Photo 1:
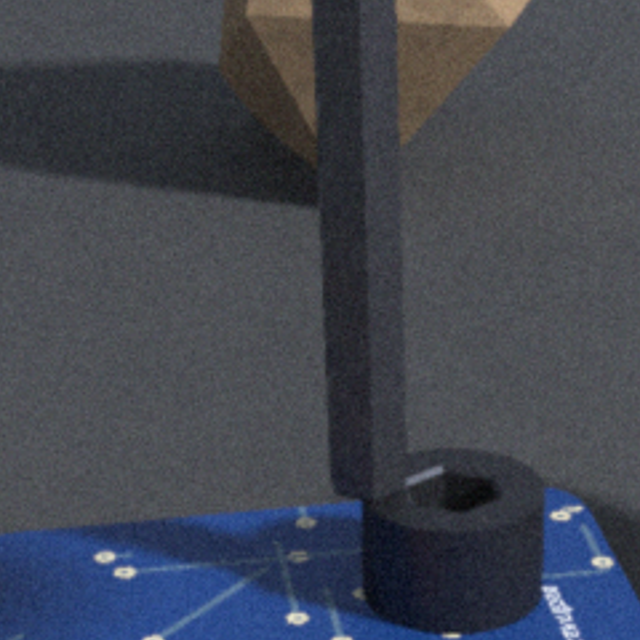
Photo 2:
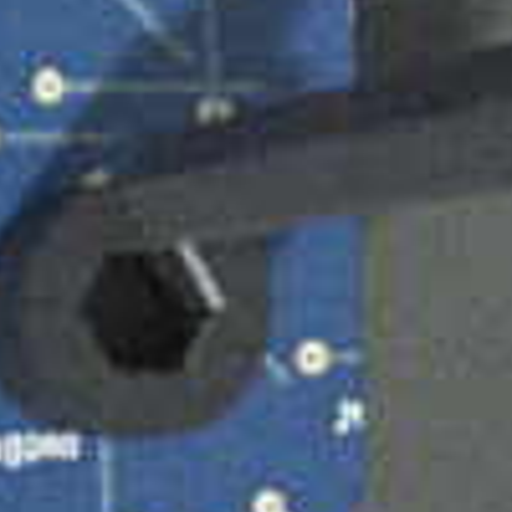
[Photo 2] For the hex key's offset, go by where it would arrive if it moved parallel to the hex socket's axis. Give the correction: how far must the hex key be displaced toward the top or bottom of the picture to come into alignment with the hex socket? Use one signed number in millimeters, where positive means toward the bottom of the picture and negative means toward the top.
+5.5 mm

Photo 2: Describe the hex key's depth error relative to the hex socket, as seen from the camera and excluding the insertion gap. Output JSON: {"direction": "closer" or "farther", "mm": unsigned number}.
{"direction": "farther", "mm": 1.8}

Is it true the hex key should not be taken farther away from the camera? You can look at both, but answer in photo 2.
Yes
